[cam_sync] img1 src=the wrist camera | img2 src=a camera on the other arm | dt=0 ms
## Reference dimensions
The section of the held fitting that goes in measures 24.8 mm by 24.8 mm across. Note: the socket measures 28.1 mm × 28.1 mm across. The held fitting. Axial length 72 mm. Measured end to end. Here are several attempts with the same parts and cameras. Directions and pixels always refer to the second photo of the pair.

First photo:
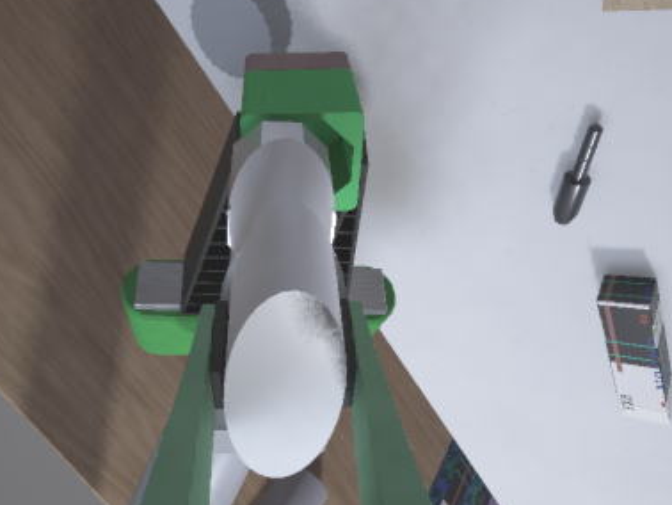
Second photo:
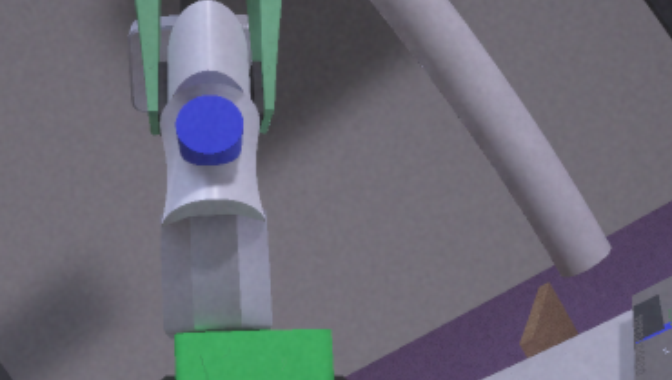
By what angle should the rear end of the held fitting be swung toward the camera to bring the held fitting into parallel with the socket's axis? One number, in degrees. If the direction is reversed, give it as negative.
-2
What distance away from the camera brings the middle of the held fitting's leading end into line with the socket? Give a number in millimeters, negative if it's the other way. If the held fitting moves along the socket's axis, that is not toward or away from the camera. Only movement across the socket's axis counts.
-3.2
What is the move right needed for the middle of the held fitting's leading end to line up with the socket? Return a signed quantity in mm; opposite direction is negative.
6.5
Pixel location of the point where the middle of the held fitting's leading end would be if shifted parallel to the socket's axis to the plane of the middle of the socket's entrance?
(218, 343)
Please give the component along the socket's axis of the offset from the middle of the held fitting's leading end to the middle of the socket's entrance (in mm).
2.2

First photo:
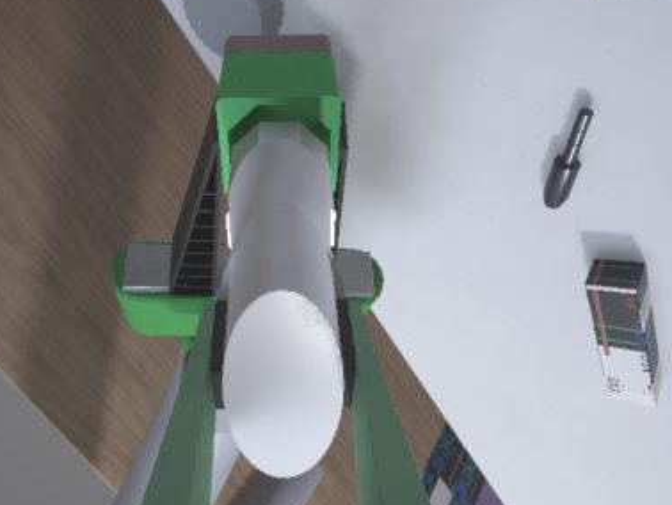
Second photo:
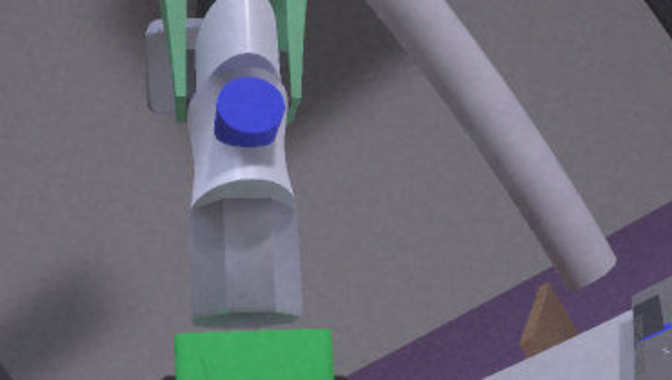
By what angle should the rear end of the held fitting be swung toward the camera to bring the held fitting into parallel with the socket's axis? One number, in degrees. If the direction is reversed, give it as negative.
0
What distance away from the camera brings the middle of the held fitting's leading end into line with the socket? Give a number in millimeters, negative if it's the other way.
0.0
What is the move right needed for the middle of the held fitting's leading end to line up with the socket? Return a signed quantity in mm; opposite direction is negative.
0.0
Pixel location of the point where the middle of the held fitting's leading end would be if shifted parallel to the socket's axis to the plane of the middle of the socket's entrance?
(246, 340)
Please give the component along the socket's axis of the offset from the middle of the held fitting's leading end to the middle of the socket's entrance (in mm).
4.5

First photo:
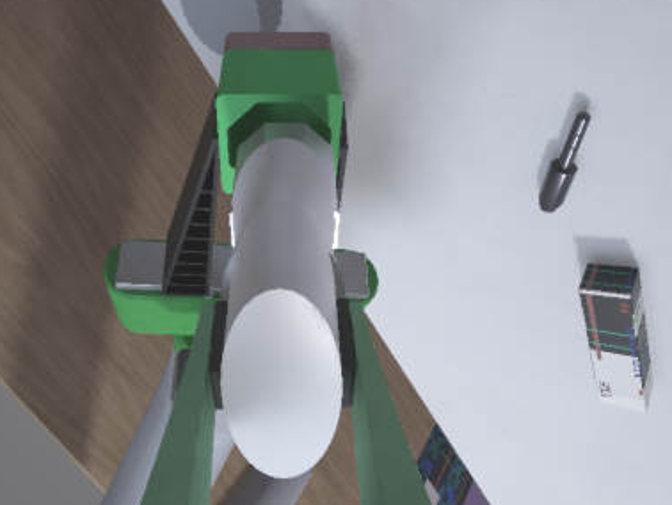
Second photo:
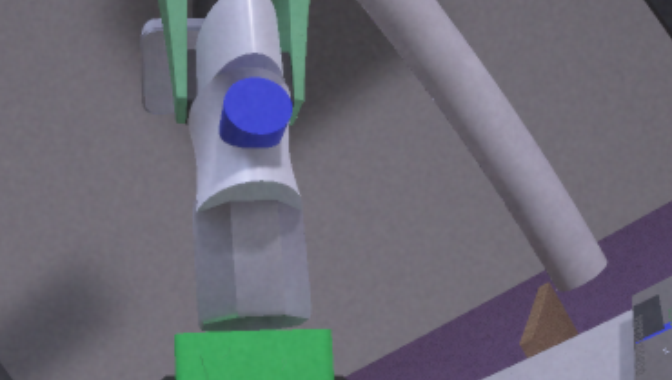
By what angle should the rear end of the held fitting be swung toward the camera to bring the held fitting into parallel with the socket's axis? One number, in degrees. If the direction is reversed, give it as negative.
0
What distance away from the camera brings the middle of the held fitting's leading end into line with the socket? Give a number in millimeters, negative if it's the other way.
1.5
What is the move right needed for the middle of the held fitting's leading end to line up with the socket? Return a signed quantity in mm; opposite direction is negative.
-1.9
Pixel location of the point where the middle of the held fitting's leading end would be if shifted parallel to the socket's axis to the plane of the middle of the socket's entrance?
(254, 339)
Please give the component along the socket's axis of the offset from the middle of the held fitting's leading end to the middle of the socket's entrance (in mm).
3.3

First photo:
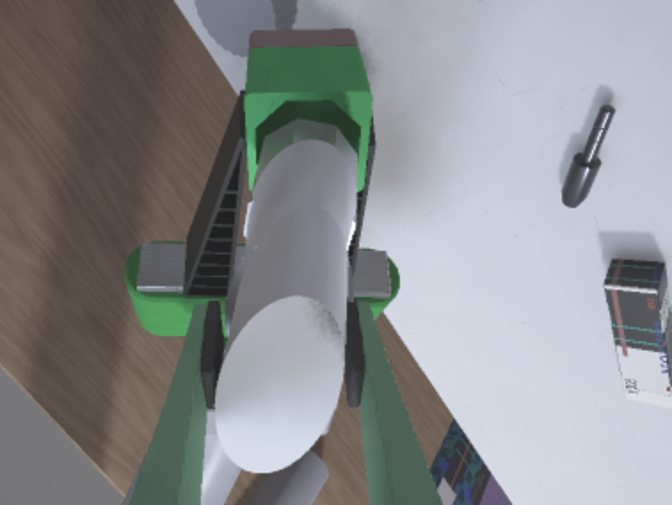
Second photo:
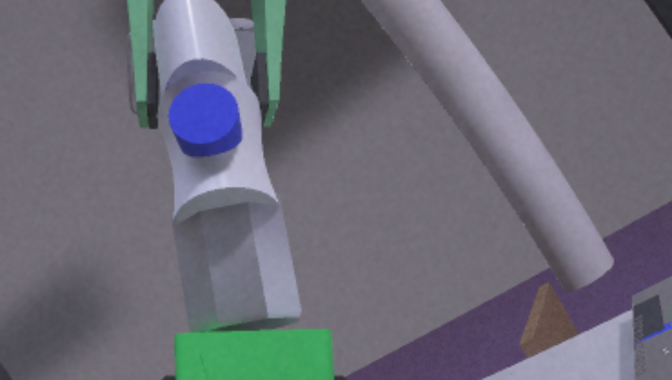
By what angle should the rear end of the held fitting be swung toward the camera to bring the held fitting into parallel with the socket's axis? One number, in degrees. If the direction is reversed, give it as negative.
-1
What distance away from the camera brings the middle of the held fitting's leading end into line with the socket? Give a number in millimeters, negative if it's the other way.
2.3
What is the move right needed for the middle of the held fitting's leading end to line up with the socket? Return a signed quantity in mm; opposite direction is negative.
-0.3
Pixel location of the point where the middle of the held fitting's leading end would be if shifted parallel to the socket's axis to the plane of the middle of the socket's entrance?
(248, 339)
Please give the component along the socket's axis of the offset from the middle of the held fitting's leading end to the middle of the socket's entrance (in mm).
2.4

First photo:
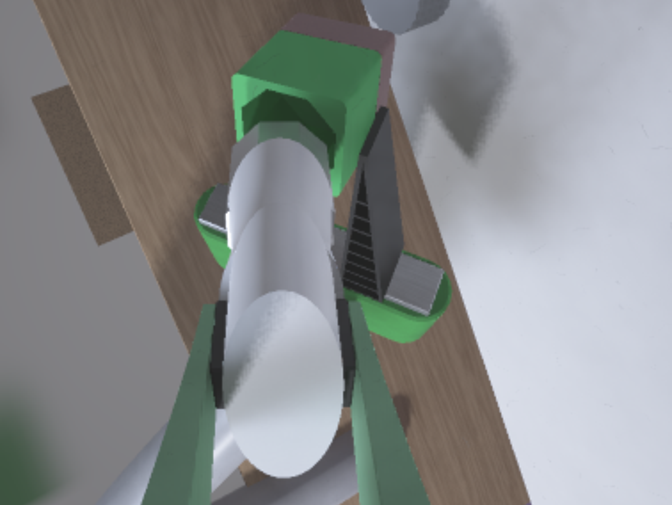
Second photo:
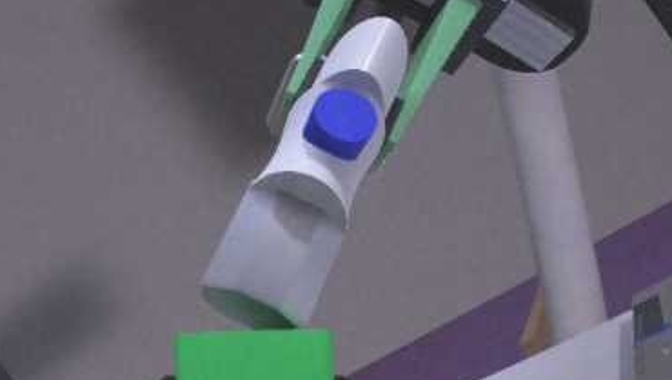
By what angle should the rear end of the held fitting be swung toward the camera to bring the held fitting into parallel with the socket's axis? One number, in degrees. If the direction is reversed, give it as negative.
8
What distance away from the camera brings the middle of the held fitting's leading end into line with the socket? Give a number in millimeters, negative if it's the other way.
2.9
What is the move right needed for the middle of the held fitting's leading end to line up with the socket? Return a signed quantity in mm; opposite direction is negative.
-0.8
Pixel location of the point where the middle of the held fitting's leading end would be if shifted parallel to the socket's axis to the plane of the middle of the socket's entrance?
(250, 338)
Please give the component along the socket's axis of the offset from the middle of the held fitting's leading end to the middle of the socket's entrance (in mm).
5.8

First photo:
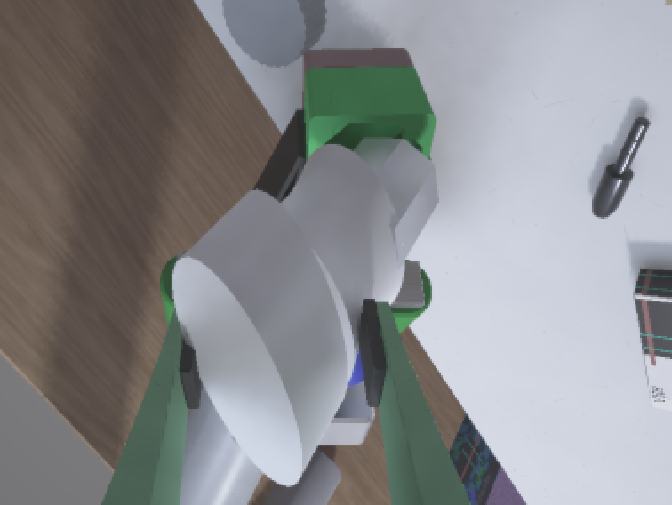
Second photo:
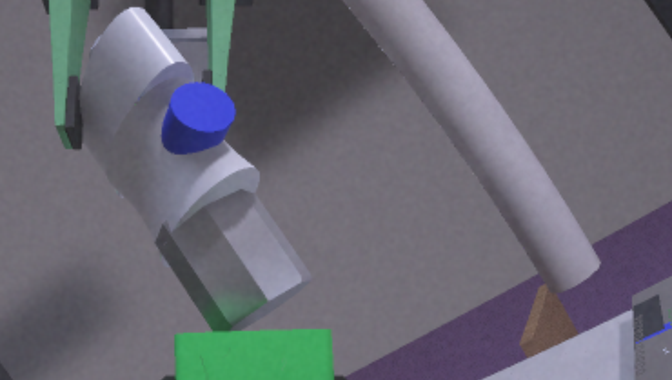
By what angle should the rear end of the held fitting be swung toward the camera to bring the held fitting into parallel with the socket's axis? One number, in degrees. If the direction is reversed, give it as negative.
-3
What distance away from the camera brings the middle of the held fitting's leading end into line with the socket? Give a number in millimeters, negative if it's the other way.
-2.1
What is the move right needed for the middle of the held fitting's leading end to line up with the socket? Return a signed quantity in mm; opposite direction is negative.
-5.0
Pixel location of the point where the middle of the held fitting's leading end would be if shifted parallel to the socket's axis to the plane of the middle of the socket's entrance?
(268, 340)
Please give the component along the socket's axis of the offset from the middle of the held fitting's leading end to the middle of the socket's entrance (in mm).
7.4
